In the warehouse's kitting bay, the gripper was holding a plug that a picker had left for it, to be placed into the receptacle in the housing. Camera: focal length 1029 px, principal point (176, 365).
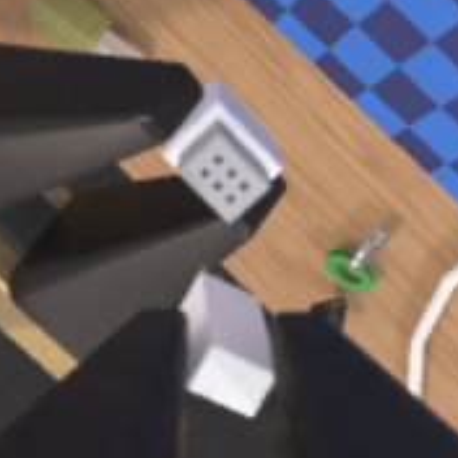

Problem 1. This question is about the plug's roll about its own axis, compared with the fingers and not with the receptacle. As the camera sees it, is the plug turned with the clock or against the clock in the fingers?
with
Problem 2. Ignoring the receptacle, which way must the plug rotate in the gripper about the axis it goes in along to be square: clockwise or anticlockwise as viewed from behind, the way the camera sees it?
anticlockwise
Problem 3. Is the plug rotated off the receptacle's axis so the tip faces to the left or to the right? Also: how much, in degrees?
left, 2.6 degrees
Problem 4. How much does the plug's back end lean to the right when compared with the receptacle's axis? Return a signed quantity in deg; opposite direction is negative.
2.6
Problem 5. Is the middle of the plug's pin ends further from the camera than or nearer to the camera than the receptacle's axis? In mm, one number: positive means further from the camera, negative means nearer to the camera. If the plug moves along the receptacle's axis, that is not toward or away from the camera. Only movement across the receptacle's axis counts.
13.4
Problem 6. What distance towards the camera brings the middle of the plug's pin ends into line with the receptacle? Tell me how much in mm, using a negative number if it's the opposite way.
13.4
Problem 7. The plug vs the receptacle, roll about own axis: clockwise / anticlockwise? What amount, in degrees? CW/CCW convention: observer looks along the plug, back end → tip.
anticlockwise, 18.2 degrees
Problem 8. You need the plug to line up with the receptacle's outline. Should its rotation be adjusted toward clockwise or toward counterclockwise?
It should be adjusted toward clockwise.
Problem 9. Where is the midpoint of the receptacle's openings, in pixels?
(224, 179)
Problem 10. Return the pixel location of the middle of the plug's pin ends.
(215, 282)
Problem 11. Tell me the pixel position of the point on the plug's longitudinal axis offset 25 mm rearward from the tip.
(229, 367)
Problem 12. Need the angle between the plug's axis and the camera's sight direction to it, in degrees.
23.7 degrees
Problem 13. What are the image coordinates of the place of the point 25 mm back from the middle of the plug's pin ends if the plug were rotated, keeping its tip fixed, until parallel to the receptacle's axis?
(220, 368)
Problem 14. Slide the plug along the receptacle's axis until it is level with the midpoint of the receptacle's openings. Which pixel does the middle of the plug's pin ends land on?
(214, 272)
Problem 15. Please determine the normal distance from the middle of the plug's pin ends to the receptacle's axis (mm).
13.6 mm
